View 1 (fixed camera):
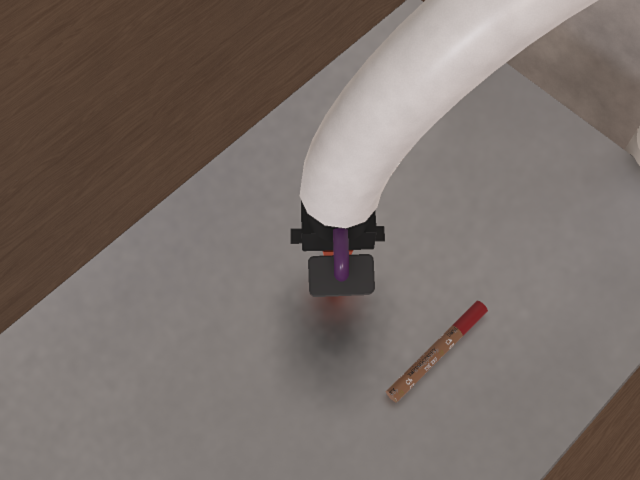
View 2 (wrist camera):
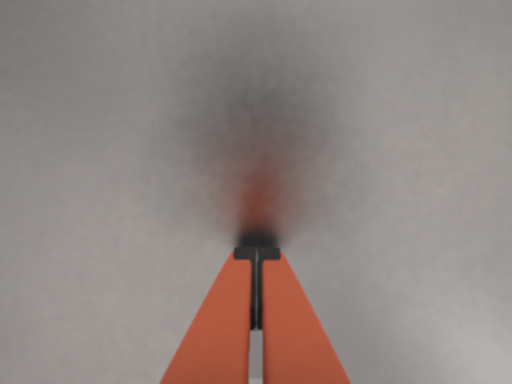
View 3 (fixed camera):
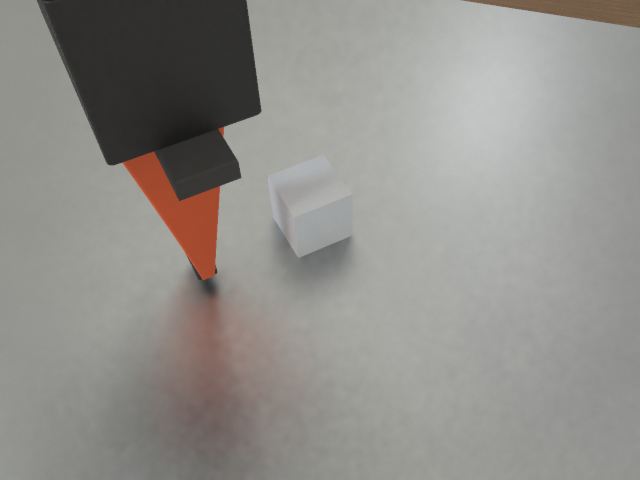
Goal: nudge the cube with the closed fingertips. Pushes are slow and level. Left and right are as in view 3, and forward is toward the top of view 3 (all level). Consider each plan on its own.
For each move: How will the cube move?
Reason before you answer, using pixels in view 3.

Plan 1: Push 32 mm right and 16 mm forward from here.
Center of mass: [310, 206]
Path: [201, 262] to [293, 225]
The line of the push goes through the center of mass.
That leaves almost no lever to turn it.
Answer: It slides along with almost no turn.

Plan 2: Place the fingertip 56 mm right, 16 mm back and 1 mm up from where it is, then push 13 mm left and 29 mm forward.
Center of mass: [310, 206]
Path: [360, 295] to [321, 231]
The line of the push goes through the center of mass.
That leaves almost no lever to turn it.
Answer: It slides along with almost no turn.

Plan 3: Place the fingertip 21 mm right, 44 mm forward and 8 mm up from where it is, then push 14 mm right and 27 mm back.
Center of mass: [310, 206]
Path: [265, 158] to [298, 209]
Looking along the push, its line passes 5 mm right of the center of mass.
Pushing on the right turns it counterclockwise.
Answer: It slides, and turns counterclockwise by about 35° (seen from above).

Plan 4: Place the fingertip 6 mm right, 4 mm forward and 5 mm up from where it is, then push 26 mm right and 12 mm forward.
Center of mass: [310, 206]
Path: [216, 244] to [290, 217]
The line of the push goes through the center of mass.
That leaves almost no lever to turn it.
Answer: It slides along with almost no turn.

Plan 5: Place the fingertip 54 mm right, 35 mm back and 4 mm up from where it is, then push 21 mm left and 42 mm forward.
Center of mass: [310, 206]
Path: [357, 338] to [293, 236]
Looking along the push, its line passes 11 mm left of the center of mass.
Pushing on the left turns it clockwise.
Answer: It slides, and turns clockwise by about 35° (seen from above).

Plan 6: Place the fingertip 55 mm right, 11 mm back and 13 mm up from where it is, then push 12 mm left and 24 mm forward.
Center of mass: [310, 206]
Path: [357, 263] to [321, 209]
The line of the push goes through the center of mass.
That leaves almost no lever to turn it.
Answer: It slides along with almost no turn.

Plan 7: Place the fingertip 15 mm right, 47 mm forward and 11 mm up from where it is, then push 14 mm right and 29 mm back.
Center of mass: [310, 206]
Path: [249, 147] to [283, 202]
Looking along the push, its line passes 9 mm right of the center of mass.
Pushing on the right turns it counterclockwise.
Answer: It slides, and turns counterclockwise by about 45° (seen from above).
